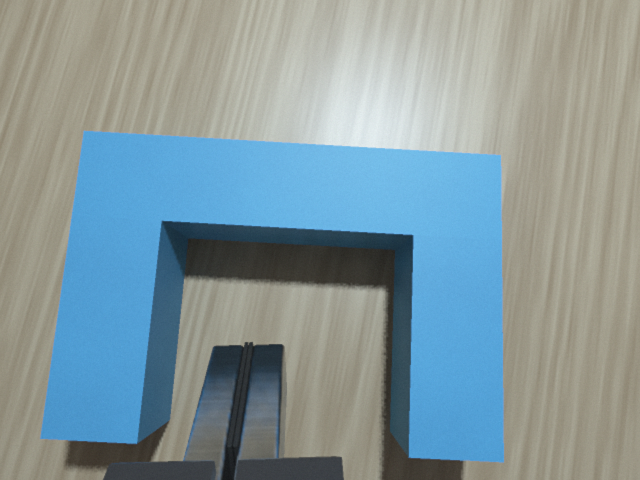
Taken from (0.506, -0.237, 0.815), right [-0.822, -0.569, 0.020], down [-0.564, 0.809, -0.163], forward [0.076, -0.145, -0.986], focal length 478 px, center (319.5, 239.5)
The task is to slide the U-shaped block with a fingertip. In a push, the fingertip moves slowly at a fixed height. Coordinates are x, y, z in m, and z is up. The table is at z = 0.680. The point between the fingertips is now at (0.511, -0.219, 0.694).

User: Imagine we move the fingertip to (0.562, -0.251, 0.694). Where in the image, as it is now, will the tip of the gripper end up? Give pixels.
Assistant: (163, 150)

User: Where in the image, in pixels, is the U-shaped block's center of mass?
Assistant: (288, 263)

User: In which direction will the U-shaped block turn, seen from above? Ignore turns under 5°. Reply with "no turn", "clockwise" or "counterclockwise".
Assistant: clockwise

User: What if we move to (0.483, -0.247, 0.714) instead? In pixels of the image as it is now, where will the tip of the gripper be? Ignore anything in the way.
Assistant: (428, 340)
